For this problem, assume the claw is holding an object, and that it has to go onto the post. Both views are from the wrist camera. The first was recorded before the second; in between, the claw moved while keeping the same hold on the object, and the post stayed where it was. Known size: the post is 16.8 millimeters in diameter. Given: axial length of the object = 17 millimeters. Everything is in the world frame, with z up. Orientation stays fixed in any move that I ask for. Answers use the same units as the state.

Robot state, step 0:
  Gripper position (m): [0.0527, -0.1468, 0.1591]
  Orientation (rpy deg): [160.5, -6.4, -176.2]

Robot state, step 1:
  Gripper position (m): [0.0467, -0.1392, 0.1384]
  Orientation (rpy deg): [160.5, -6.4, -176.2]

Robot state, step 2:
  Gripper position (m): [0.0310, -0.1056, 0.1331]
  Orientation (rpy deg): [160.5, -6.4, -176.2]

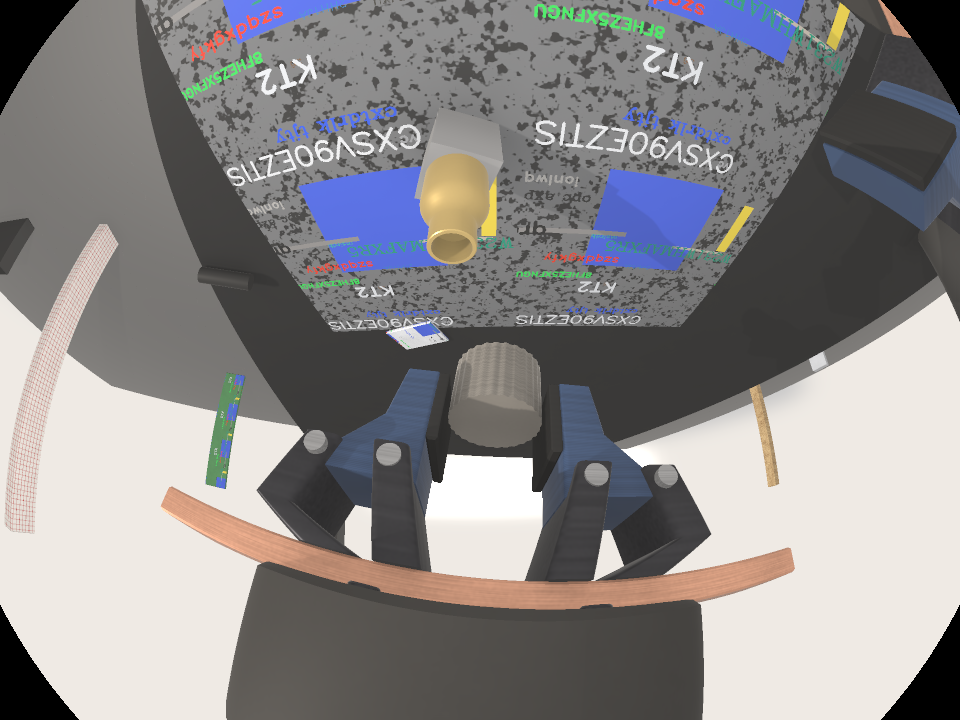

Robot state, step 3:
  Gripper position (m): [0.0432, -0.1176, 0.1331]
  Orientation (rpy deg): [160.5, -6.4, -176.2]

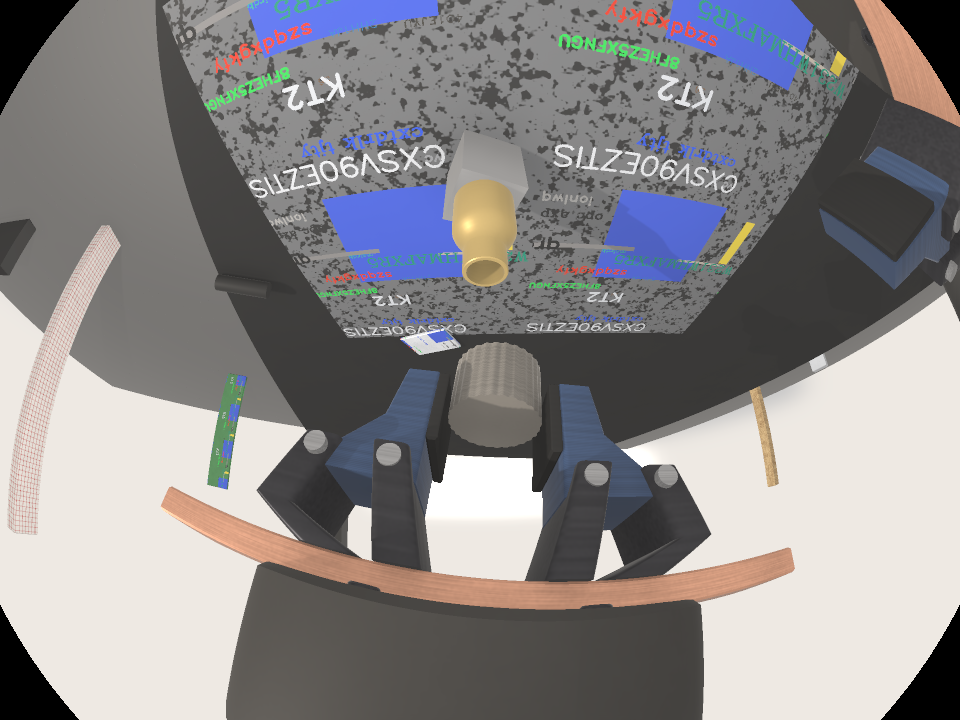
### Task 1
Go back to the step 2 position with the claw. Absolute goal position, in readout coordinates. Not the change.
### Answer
[0.0310, -0.1056, 0.1331]

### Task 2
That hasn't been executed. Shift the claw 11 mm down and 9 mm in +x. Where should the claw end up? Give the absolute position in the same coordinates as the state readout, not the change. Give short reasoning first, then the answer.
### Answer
Now at [0.0432, -0.1176, 0.1331]
Move by [0.0090, 0.0000, -0.0110]
x: 0.0432 + 0.0090 = 0.0522
y: -0.1176 + 0.0000 = -0.1176
z: 0.1331 - 0.0110 = 0.1221
Answer: [0.0522, -0.1176, 0.1221]

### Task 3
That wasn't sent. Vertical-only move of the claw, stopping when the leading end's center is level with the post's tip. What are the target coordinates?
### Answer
[0.0432, -0.1176, 0.0897]

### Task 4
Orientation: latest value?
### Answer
[160.5, -6.4, -176.2]
